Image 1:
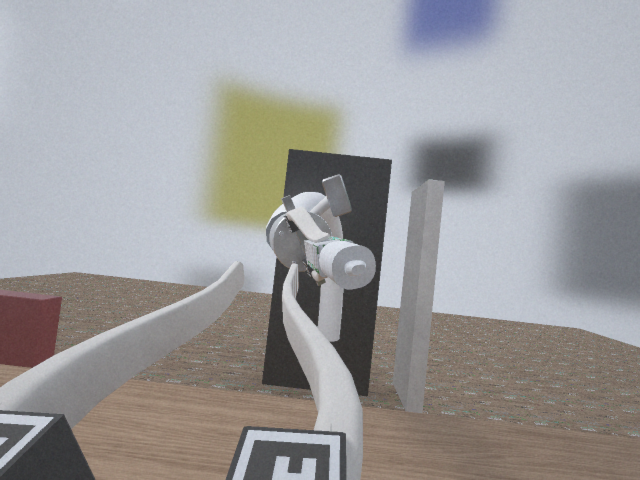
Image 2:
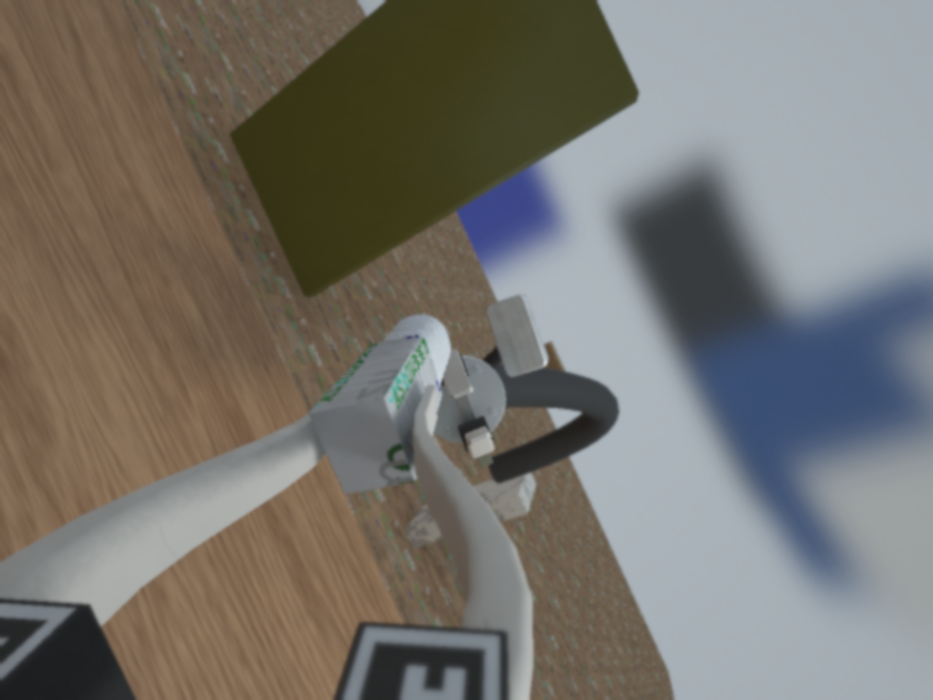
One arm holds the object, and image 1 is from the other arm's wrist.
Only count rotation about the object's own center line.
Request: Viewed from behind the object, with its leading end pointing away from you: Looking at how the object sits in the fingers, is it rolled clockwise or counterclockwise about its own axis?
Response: Counterclockwise
